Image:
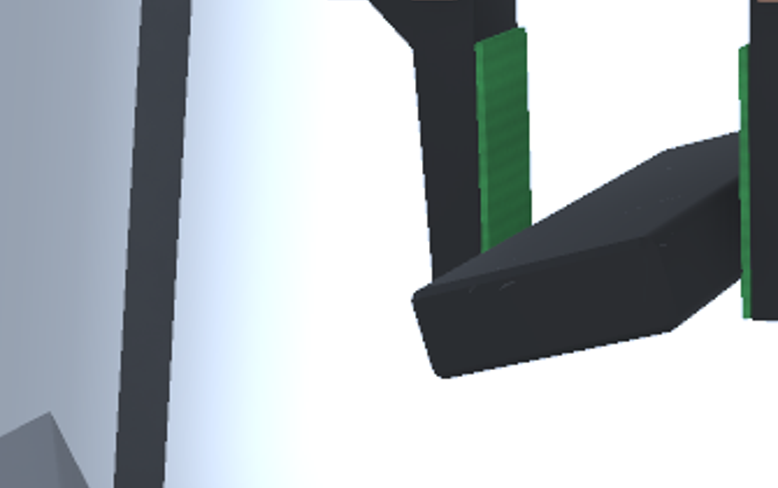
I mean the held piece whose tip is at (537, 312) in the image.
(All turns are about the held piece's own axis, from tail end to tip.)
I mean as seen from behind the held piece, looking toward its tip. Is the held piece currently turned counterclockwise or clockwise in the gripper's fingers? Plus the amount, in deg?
16 degrees clockwise
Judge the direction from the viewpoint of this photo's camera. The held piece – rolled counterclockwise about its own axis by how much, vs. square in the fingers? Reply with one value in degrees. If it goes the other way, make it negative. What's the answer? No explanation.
16
